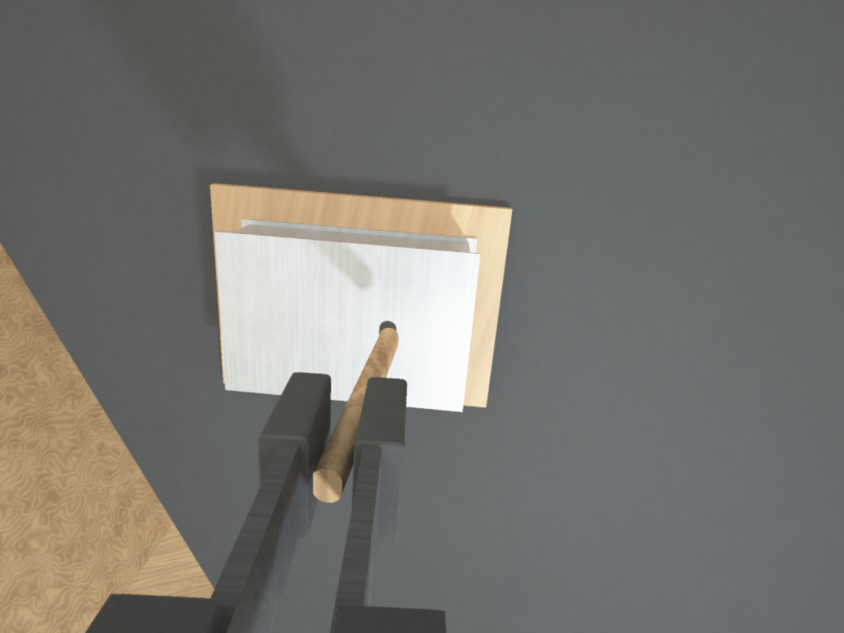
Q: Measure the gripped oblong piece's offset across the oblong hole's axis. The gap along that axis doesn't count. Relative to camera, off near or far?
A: Near
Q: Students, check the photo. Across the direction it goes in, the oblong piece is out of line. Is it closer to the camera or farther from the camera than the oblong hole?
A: Closer
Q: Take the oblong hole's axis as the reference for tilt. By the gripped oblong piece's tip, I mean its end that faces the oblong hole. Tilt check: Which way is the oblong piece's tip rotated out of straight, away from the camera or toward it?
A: The tip is rotated 3° toward the camera.
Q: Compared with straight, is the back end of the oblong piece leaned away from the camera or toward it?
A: Away from the camera
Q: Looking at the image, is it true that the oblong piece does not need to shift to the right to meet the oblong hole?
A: Yes
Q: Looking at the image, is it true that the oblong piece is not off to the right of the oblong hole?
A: No
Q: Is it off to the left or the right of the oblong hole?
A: right
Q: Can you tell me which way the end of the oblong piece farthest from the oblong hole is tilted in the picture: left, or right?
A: Left
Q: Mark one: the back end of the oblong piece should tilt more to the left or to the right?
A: right
